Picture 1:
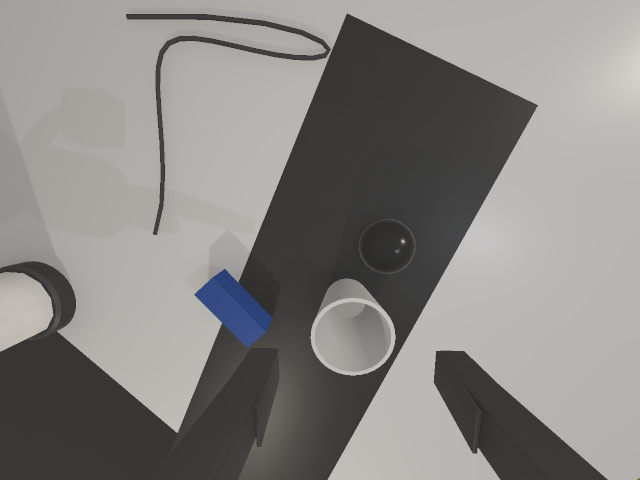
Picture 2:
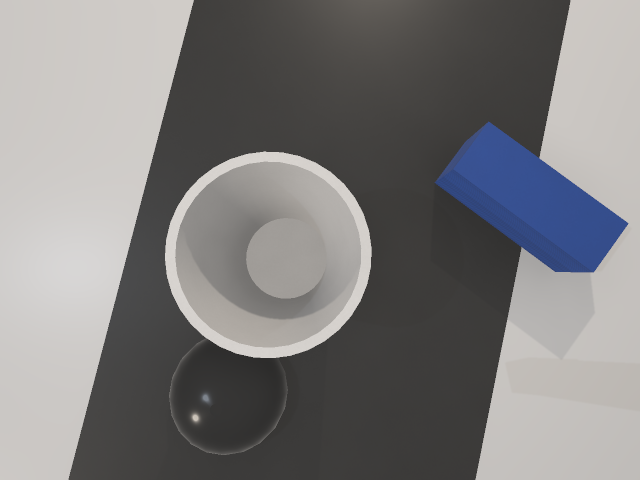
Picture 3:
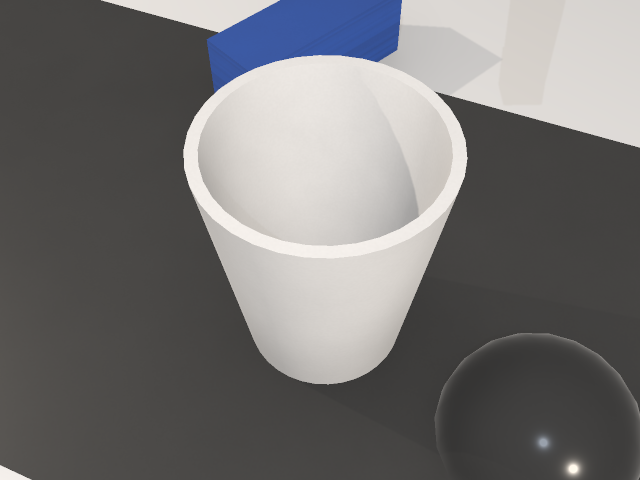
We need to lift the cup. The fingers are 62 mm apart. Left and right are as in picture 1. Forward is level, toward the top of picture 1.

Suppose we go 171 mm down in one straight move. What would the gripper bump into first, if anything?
The dome
